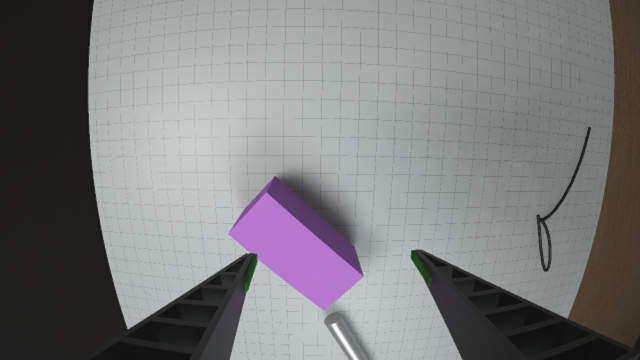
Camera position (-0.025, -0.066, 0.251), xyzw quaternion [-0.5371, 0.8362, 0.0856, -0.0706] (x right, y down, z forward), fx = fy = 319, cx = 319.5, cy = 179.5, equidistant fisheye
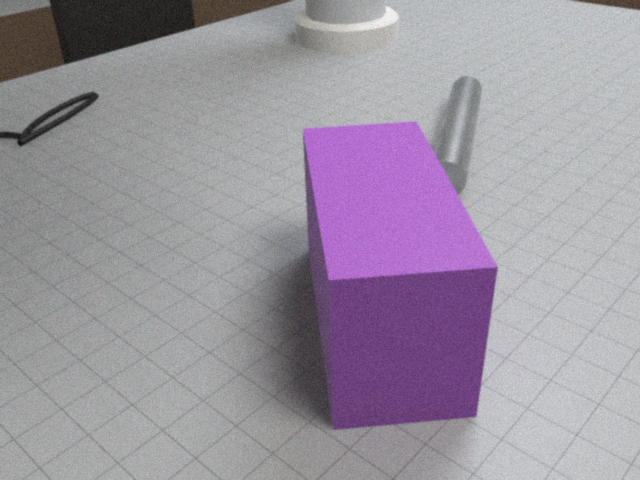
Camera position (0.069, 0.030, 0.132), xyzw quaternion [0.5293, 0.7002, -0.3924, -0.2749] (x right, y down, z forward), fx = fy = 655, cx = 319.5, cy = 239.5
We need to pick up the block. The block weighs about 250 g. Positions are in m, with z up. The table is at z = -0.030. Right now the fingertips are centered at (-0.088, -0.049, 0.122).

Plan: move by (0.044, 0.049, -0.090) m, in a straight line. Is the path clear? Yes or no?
Yes

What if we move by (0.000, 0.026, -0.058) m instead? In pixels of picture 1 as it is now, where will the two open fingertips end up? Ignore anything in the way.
(236, 231) and (345, 231)

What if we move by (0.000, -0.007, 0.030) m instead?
(261, 287) and (447, 279)

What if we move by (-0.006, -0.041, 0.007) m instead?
(348, 240) and (495, 232)

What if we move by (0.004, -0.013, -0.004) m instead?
(279, 236) and (430, 232)
